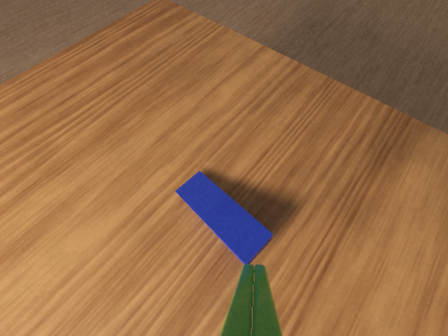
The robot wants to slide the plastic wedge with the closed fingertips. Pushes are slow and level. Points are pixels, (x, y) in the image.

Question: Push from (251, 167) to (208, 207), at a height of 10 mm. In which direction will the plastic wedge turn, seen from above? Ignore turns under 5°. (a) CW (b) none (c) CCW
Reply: c
